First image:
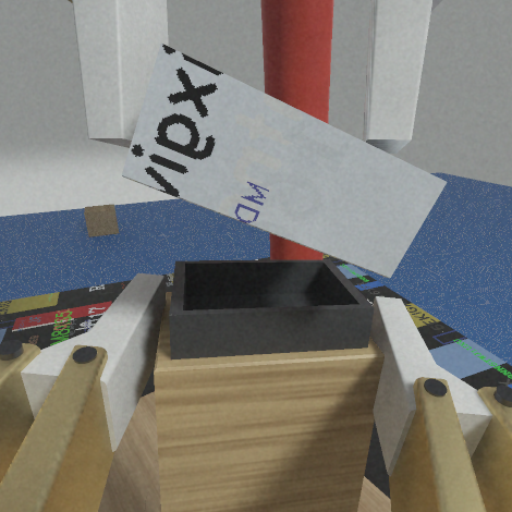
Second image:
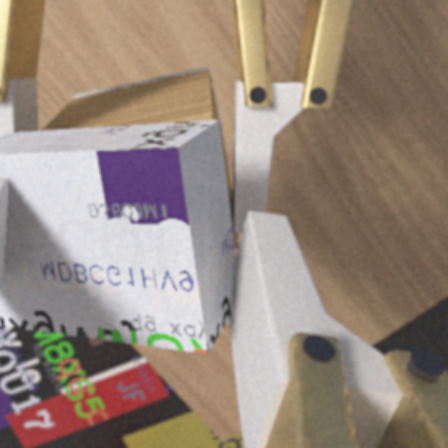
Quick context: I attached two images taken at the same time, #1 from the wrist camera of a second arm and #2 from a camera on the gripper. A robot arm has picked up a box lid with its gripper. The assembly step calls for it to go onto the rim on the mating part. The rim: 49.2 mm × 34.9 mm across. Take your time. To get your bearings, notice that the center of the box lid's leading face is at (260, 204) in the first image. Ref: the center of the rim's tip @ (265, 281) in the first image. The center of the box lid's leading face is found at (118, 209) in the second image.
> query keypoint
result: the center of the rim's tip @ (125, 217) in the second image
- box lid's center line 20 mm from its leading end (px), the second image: (70, 246)
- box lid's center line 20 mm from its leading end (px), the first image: (297, 117)
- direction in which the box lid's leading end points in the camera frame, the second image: [0.44, -0.26, 0.86]
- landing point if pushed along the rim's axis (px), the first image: (255, 301)
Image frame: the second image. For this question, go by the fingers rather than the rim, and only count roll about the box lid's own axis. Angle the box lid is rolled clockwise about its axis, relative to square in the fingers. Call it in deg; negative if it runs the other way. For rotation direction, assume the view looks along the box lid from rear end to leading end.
-18
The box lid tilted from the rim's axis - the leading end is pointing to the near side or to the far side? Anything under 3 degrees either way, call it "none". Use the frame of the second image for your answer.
near side
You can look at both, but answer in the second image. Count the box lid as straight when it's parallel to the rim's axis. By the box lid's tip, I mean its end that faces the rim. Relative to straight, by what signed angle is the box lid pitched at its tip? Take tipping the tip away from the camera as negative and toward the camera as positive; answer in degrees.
+6°
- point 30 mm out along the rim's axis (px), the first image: (271, 171)
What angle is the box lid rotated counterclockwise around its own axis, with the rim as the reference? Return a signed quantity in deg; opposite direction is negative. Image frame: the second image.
-3
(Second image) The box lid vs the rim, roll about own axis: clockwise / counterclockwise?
clockwise
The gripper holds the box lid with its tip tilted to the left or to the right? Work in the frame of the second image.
The tip is tilted to the right.
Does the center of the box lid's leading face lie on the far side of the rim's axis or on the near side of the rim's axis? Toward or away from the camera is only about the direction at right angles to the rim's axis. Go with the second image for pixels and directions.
near side
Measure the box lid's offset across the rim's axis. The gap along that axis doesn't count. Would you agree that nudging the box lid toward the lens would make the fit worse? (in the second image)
Yes
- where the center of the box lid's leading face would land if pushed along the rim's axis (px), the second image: (131, 174)
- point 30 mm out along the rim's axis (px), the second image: (108, 271)
